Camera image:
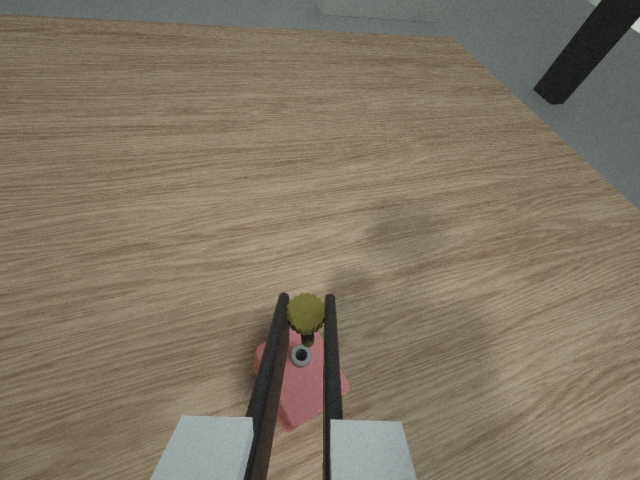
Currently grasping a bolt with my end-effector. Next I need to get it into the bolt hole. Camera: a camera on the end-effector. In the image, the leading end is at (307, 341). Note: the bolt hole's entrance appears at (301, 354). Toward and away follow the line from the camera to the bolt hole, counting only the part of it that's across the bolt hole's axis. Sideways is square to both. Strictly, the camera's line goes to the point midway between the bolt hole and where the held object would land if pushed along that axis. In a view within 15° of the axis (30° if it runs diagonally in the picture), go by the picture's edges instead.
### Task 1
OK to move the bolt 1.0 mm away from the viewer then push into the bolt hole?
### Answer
No. Swing the bolt's upper end 9° to the right and 6° away from the viewer, pivoting on its leading end. Then make that move, and push it straight in.
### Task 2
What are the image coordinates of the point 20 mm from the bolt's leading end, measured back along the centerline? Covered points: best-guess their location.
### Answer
(306, 325)
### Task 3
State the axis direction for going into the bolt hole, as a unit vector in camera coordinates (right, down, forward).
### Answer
[-0.20, 0.57, 0.80]
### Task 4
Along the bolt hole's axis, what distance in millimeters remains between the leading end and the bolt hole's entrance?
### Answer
24.3 mm
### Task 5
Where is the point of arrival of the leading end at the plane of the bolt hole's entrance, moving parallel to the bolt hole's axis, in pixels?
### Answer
(299, 356)
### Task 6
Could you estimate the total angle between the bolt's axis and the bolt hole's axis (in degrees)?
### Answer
11°
